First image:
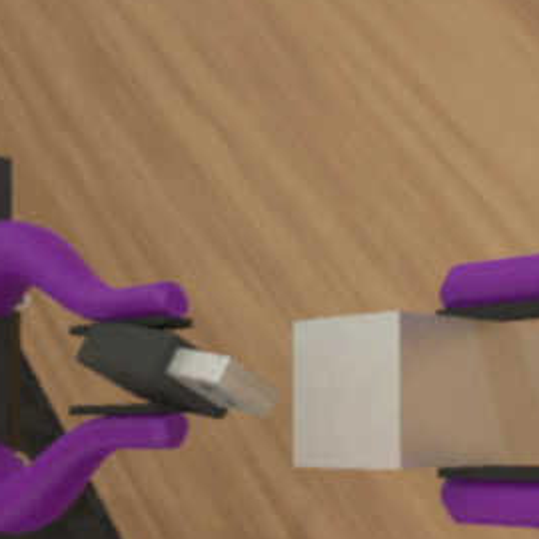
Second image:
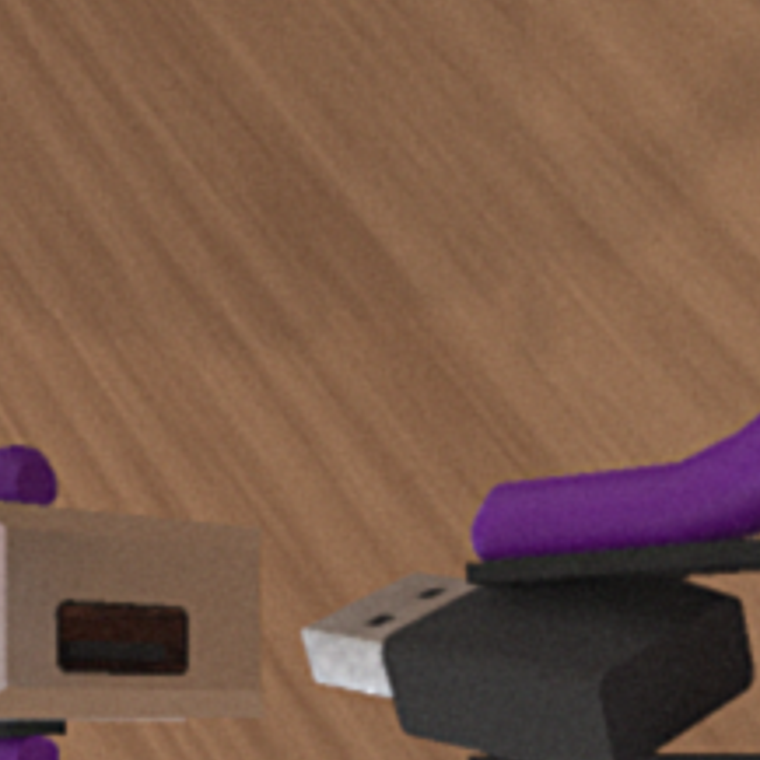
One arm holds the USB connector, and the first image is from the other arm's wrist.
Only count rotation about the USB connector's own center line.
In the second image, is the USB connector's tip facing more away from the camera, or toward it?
away

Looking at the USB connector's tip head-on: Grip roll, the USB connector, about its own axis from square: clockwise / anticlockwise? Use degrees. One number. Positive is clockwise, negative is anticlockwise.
+25.2

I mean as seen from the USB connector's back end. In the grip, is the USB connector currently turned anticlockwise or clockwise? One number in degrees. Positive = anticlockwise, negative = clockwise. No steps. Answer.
+25.2
